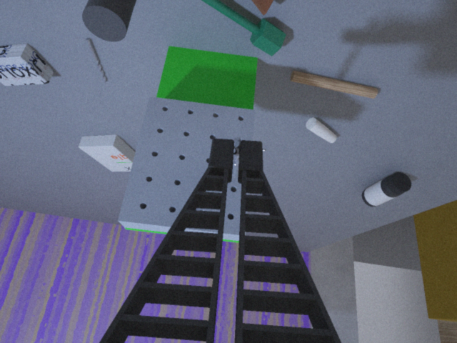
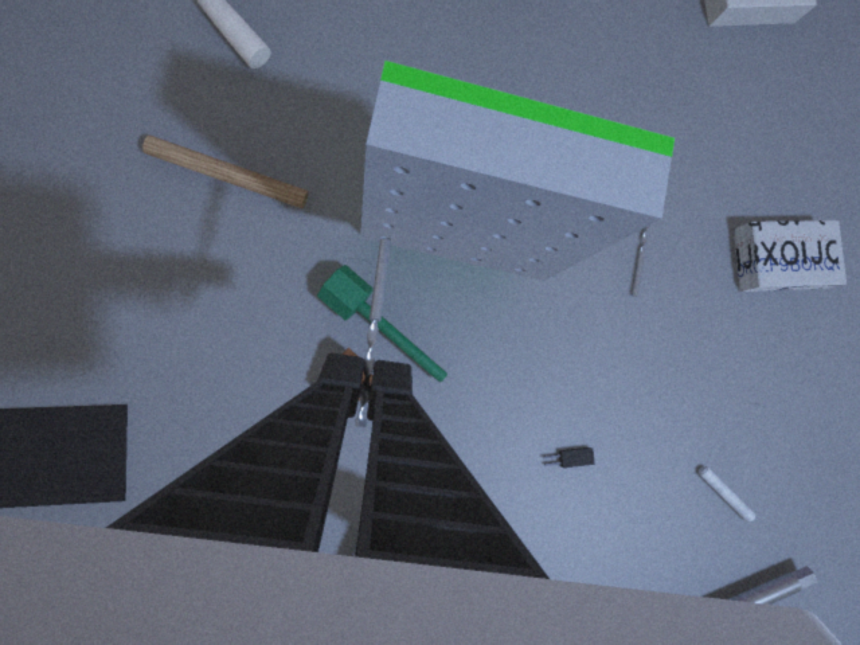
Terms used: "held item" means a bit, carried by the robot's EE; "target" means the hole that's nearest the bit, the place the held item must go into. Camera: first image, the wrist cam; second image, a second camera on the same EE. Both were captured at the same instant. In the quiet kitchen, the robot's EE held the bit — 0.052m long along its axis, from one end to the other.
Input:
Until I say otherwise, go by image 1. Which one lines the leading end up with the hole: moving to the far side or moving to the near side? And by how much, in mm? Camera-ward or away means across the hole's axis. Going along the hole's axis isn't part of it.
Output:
Near side, 3.1 mm
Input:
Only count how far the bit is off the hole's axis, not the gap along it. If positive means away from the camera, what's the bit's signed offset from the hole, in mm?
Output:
+3.1 mm
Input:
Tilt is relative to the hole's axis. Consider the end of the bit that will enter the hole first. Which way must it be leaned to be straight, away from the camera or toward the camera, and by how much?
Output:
Toward the camera, 7°
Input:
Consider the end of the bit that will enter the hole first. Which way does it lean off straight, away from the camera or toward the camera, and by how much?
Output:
Away from the camera, 7°
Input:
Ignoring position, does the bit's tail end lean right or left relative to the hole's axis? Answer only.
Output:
Left
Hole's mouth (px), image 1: [233, 189]
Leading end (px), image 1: [236, 176]
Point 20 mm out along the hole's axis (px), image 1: [236, 176]
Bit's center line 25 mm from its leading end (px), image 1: [236, 161]
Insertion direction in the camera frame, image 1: [-0.07, 0.40, 0.91]
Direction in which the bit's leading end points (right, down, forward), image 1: [0.02, 0.31, 0.95]
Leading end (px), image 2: [385, 240]
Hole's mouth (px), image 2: [396, 192]
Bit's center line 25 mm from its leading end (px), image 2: [374, 326]
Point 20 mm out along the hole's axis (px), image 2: [381, 261]
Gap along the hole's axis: 13.1 mm
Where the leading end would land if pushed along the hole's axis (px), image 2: [395, 196]
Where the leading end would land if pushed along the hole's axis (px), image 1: [234, 184]
